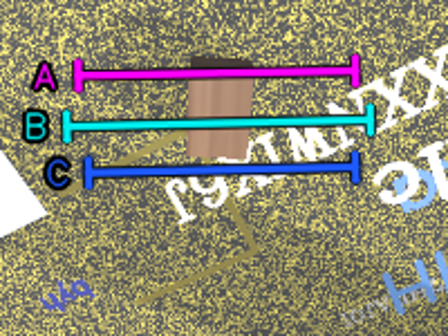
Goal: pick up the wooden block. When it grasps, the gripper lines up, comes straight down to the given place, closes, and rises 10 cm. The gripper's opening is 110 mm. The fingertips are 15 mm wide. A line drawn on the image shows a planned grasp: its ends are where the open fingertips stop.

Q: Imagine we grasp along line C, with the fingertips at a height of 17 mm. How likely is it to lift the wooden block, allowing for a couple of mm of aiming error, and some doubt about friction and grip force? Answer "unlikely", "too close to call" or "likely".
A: unlikely
